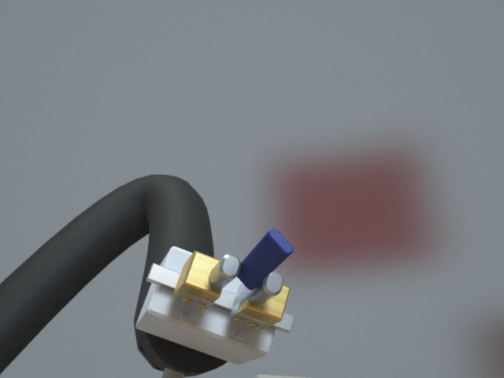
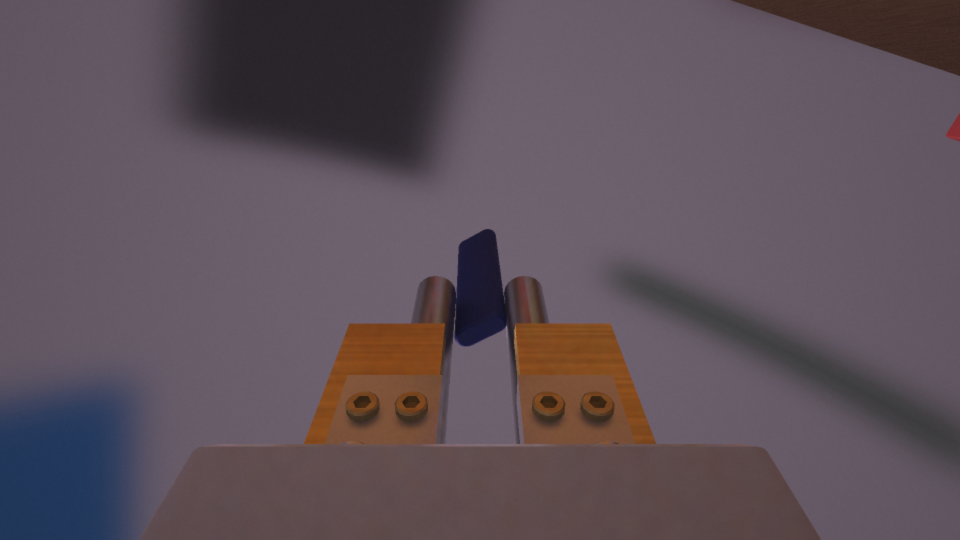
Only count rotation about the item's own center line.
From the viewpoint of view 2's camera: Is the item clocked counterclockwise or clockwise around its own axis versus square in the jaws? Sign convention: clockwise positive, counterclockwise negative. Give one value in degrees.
-30.0
